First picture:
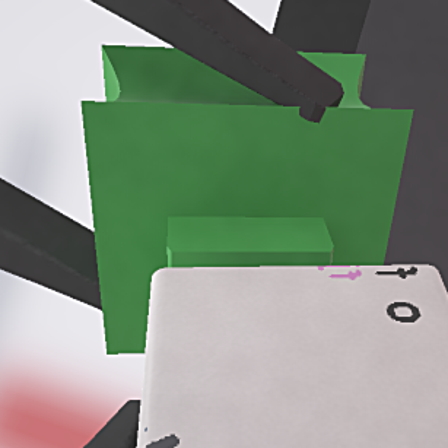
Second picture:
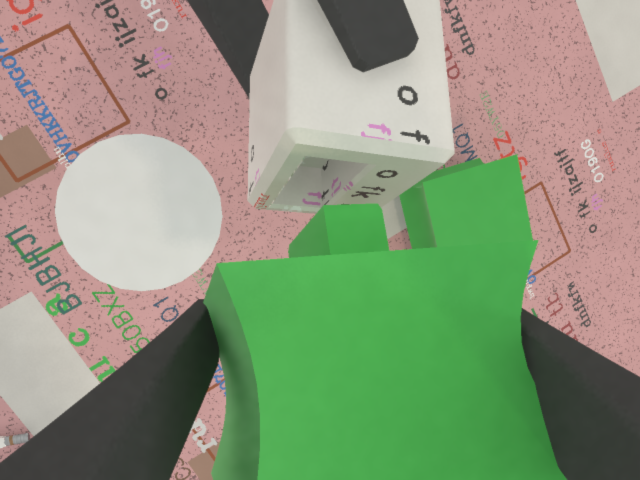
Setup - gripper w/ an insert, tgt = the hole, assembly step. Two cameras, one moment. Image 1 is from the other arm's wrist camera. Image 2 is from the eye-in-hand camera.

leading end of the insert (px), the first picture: (250, 278)
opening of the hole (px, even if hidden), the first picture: (300, 320)
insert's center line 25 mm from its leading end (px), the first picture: (240, 215)
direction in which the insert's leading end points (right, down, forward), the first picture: [0.10, 0.59, -0.80]
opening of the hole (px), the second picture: (316, 188)
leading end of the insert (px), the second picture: (328, 226)
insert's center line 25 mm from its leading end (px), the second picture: (345, 341)
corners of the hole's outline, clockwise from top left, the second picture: (307, 158), (370, 166), (322, 211), (272, 206)
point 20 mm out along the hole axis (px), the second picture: (317, 270)
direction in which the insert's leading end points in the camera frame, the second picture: [-0.14, -0.96, 0.23]
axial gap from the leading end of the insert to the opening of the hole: 11.6 mm
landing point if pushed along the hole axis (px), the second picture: (327, 177)
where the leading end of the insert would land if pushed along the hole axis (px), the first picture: (254, 321)
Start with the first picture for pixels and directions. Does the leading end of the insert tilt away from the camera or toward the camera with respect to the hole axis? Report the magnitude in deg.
6° toward
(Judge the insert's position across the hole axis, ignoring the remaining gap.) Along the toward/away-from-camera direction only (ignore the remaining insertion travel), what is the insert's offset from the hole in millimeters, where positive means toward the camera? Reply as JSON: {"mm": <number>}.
{"mm": 1.0}
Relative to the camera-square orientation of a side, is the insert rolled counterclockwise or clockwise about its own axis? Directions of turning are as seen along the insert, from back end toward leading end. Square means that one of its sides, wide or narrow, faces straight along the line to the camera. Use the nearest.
counterclockwise
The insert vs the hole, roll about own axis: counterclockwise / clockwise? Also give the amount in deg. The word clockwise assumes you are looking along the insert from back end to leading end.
2° counterclockwise
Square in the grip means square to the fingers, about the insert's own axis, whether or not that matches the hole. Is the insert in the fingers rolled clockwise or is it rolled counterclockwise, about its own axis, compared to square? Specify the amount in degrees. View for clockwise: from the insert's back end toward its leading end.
17° clockwise
